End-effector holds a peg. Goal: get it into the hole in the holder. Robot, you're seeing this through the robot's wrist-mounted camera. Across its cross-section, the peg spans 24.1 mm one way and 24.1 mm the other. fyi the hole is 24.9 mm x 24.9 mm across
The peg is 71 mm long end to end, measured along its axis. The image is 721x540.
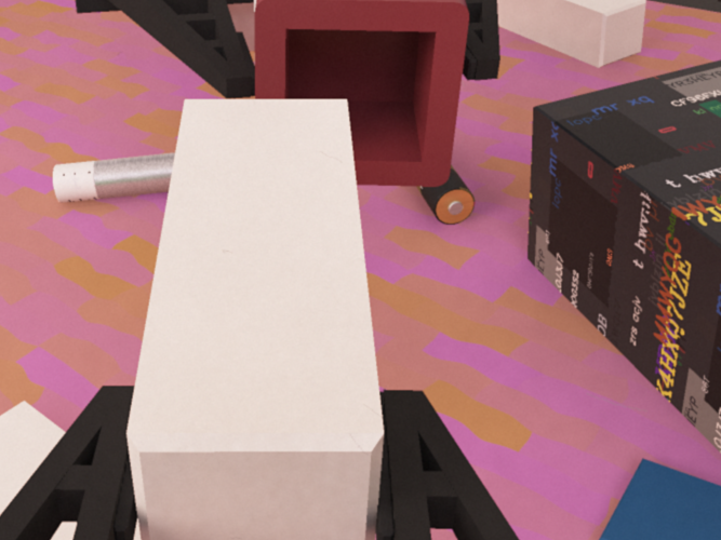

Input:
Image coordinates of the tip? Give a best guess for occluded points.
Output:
(266, 165)
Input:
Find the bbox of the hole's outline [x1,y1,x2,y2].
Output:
[284, 28, 436, 162]
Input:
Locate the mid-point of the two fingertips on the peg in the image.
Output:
(262, 400)
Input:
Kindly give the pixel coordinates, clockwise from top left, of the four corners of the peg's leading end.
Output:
(193, 103), (338, 102), (334, 222), (201, 222)
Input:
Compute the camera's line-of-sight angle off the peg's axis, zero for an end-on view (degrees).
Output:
31
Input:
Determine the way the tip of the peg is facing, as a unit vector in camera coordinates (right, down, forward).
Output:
[0.00, -0.59, 0.81]
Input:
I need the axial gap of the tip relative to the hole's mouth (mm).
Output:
21.6
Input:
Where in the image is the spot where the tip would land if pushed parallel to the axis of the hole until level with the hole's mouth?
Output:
(272, 101)
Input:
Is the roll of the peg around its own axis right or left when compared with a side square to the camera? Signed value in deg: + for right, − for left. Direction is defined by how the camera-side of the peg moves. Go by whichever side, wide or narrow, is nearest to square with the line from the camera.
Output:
-2
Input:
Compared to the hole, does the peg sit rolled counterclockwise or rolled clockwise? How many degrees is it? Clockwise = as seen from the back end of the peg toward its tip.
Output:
1 degree counterclockwise
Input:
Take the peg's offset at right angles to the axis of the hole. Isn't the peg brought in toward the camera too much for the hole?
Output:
No
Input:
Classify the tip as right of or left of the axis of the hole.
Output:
left
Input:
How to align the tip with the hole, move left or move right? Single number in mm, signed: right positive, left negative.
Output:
14.6
